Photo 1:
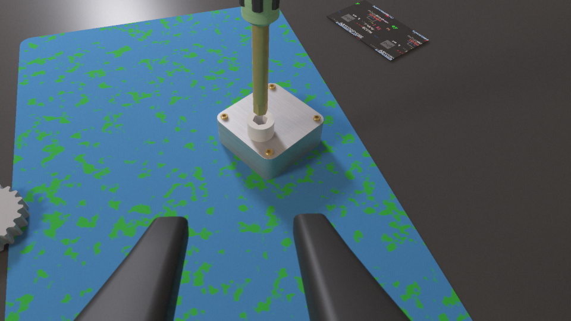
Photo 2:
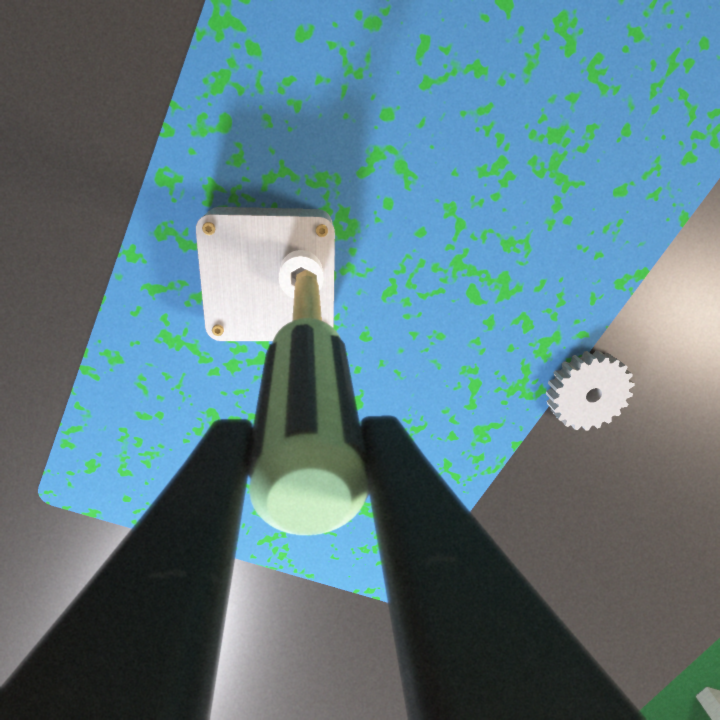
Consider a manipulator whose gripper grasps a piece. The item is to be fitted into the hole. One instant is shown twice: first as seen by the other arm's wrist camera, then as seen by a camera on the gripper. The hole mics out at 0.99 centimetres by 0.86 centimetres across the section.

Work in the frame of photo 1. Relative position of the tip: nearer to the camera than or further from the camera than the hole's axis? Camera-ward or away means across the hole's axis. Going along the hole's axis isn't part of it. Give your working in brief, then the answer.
Photo 1: tip at (260, 111), hole at (260, 119)
Photo 2: tip at (306, 280), hole at (301, 278)
Let g be the gap along the axis, d the offset away from photo 1's camera, and s the offset to the right in photo 1
s ≈ -0.1 mm
In photo 1 it looks 4.9 mm out along the axis: 0.7 g + 0.71 d = 4.9
In photo 2 it looks 2.2 mm across the axis (right is positive): -0.66 d - 0.75 s = 2.2
Solving: g = 10.3 mm, d = -3.2 mm
=> Nearer
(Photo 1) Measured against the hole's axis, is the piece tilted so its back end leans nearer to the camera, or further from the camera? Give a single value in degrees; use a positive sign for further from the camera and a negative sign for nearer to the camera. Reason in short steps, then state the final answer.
If it were straight, the piece would be seen about 46° from end-on
It's seen about 46° from end-on
Its back end leans 46 - 46 = 0°
=> 0
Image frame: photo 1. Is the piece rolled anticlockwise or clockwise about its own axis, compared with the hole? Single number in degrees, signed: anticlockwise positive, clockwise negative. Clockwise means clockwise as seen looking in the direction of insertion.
0
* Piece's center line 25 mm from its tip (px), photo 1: (260, 80)
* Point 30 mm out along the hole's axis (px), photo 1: (260, 84)
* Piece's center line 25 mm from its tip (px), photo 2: (306, 300)
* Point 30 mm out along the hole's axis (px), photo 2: (300, 301)
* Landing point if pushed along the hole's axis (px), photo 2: (306, 273)
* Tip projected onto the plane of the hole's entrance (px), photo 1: (260, 122)
